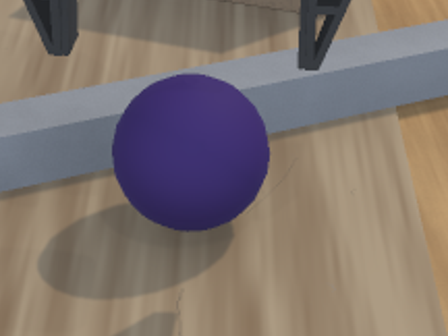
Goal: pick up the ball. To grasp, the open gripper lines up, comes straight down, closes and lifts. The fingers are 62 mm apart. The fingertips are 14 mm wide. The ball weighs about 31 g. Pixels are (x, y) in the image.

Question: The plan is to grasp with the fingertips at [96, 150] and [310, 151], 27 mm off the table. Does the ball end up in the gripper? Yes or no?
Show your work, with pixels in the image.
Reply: Way in: clear.
The fingers overlap it by 19 mm from their tips.
Width at the pads: 44 mm
Once gripped, the pads press on it about 10° from head-on.
Weight: about 31 g
Center of mass: [191, 152], 7 mm horizontally from the middle of where it's gripped
The pads can hold that.
Answer: Yes
